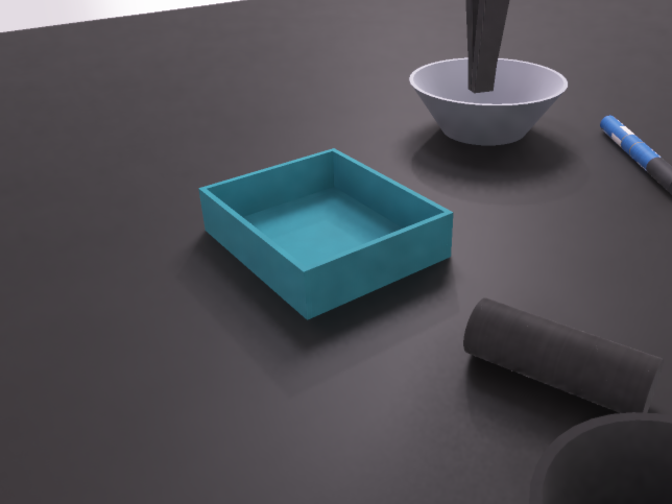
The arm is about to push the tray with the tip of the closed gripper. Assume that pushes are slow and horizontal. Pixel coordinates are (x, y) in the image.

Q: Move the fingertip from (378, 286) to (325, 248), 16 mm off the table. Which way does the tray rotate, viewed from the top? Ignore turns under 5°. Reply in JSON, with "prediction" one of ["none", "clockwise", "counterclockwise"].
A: {"prediction": "clockwise"}
